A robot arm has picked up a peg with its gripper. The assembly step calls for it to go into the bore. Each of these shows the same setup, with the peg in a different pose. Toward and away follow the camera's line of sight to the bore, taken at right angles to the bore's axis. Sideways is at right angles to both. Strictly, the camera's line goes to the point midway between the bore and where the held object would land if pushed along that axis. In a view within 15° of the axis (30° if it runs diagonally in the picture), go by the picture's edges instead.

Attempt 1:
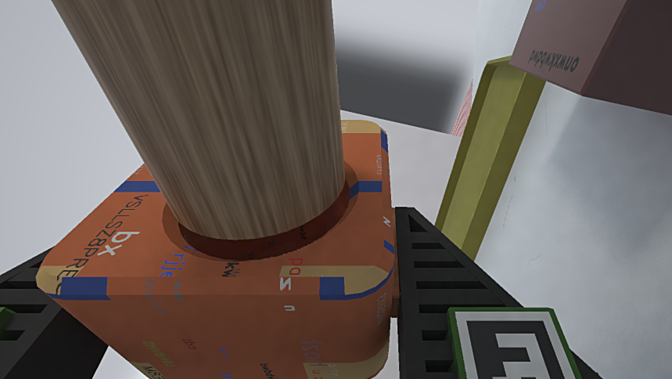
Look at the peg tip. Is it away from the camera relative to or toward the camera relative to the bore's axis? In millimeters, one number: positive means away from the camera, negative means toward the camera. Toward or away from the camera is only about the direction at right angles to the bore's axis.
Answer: 0
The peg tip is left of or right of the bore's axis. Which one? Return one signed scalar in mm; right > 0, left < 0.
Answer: 0
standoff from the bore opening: 0 mm

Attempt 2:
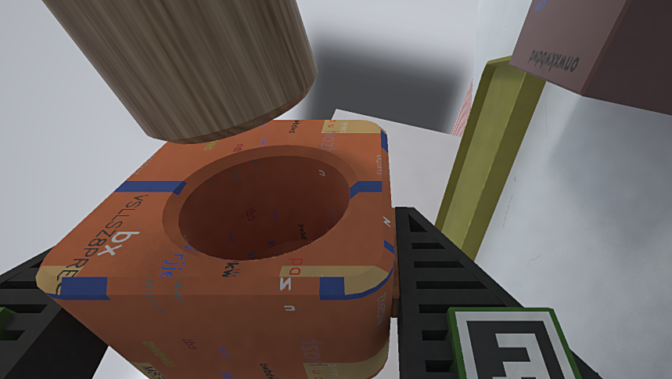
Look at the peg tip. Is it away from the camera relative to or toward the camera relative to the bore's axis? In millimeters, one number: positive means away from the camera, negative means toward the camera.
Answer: 8
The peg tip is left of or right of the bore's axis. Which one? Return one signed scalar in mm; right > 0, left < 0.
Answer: 0
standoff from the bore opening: 14 mm

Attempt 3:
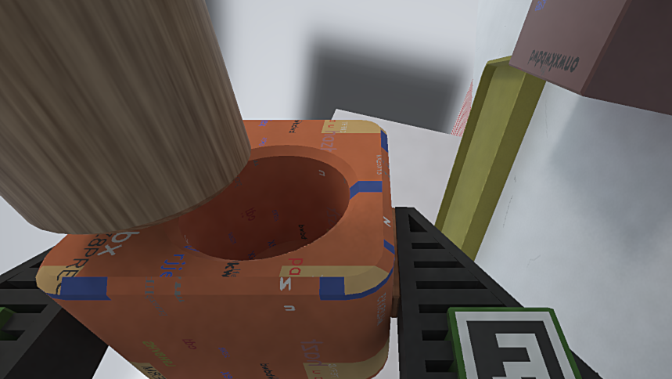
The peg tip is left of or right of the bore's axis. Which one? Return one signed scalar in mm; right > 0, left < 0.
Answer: -15
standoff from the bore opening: 7 mm
